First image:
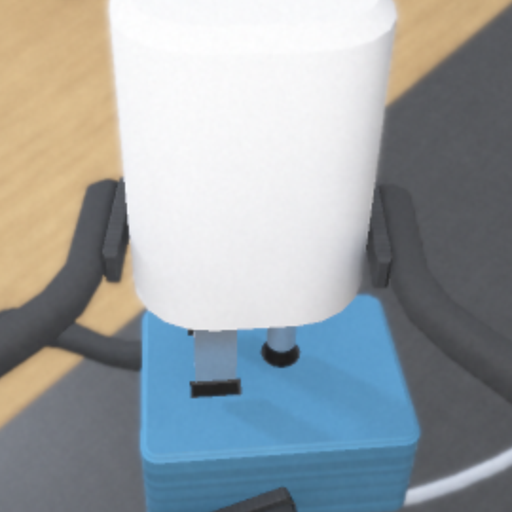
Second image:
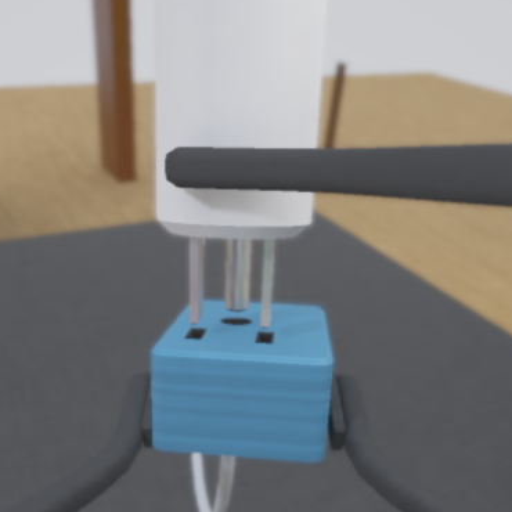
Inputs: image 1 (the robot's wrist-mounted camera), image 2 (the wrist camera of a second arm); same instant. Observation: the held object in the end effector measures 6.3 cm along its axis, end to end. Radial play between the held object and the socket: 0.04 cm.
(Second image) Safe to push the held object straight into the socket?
Yes. It's lined up and straight, so guide it straight in.
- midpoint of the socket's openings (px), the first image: (244, 354)
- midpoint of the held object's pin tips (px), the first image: (244, 344)
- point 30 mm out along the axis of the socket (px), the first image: (247, 212)
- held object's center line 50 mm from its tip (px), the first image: (250, 75)
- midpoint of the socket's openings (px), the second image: (233, 328)
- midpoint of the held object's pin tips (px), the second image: (233, 316)
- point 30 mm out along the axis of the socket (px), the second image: (238, 162)
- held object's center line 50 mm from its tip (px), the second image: (243, 16)
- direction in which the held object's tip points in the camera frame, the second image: [-0.02, 0.95, 0.32]
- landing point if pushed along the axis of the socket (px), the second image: (233, 328)
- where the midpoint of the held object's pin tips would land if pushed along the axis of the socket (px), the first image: (244, 354)
